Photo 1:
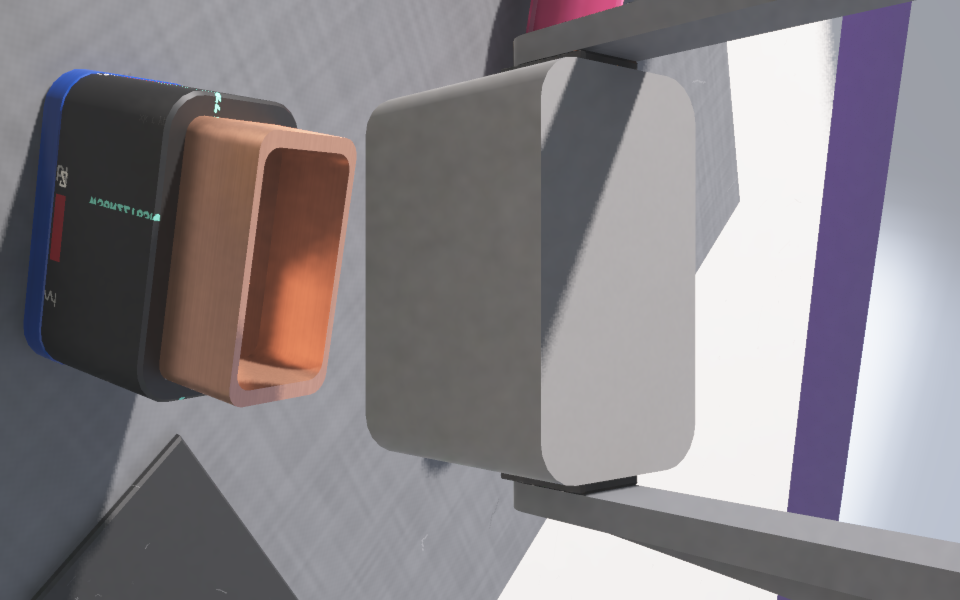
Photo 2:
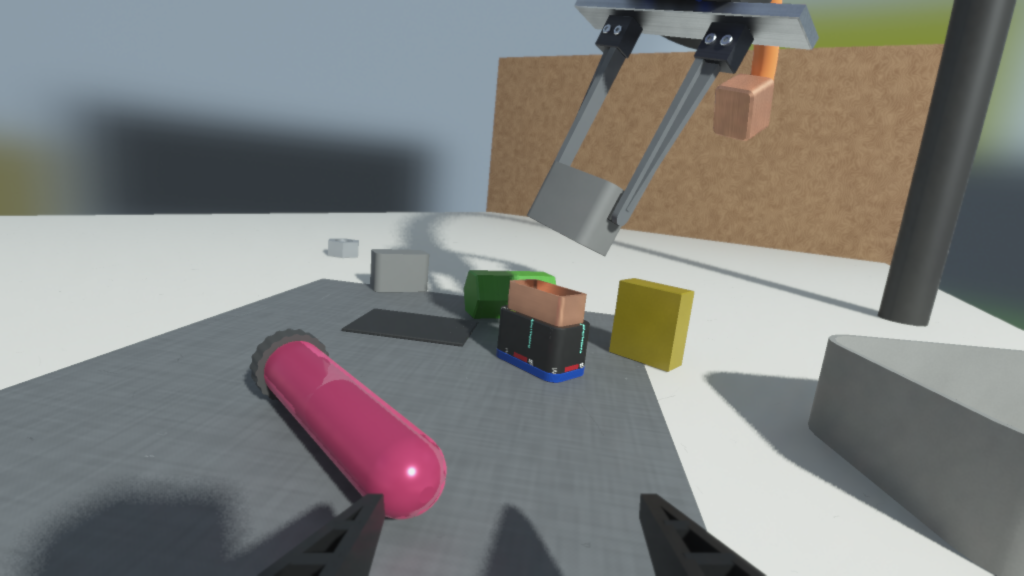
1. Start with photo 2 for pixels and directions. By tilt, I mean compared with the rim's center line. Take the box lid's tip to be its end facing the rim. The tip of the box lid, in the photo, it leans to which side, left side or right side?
left

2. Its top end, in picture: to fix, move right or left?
left

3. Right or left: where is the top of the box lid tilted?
right

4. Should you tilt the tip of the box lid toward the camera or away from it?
away

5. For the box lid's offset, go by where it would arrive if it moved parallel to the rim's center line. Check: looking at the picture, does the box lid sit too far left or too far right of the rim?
Too far right

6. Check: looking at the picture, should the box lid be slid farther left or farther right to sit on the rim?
Farther left

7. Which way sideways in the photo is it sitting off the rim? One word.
right

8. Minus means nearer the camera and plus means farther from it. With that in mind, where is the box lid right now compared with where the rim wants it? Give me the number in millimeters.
-1 mm

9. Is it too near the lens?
Yes
